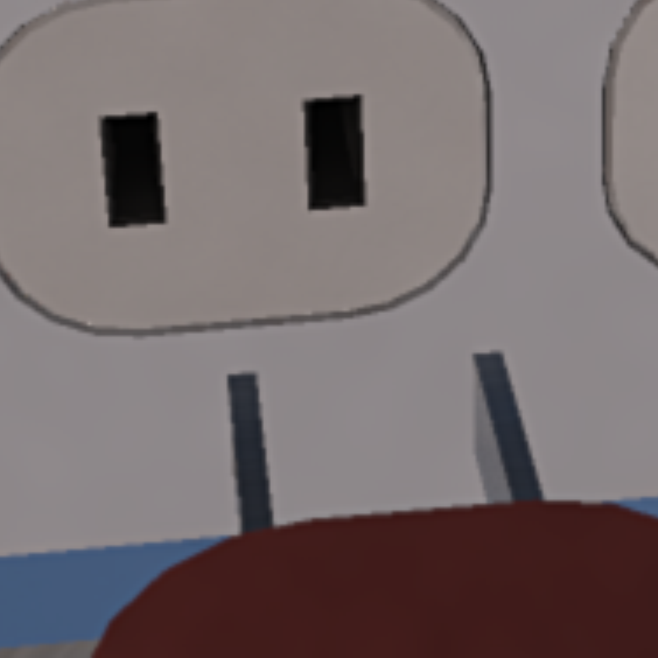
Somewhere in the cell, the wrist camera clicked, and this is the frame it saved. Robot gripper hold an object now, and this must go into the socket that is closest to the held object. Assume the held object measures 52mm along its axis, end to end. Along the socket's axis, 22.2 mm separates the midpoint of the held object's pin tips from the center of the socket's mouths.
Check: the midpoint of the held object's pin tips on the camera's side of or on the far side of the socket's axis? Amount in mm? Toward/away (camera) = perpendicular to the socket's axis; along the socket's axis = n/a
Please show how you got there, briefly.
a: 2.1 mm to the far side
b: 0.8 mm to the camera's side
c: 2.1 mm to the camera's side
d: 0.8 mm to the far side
Tip at (365, 407), socket at (234, 162)
Gap along the axis ≈ 22.2 mm
Pushed straight in, it lands at (317, 139)
Its miss has a component of 10.0 px towards the camera
Scale that way ≈ 13.19 px/mm
Offset = 10.0 / 13.19 = 0.8 mm
=> b
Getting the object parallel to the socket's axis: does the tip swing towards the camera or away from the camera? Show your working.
If it were straight, the object would be seen about 45° from end-on
It's seen about 42° from end-on
Its back end leans 45 - 42 = 3° towards the camera, so its tip points away from the camera
=> towards
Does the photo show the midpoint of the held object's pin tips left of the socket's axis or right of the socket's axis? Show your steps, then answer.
Tip at (365, 407), socket at (234, 162)
Gap along the axis ≈ 22.2 mm
Pushed straight in, it lands at (317, 139)
Its miss has a component of 86.2 px right
Scale that way ≈ 15.96 px/mm
Offset = 86.2 / 15.96 = 5.4 mm
=> right
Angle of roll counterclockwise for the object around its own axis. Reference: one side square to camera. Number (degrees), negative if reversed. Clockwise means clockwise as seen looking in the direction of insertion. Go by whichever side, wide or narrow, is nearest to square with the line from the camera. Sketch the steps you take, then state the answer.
Across its tip, its midline runs from (229, 419) to (501, 396)
Square to the camera, that would run from (231, 432) to (499, 383)
So it's rolled about 7° clockwise
=> -7
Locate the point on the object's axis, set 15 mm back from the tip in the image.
(410, 648)
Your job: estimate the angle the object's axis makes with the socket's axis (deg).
3 deg
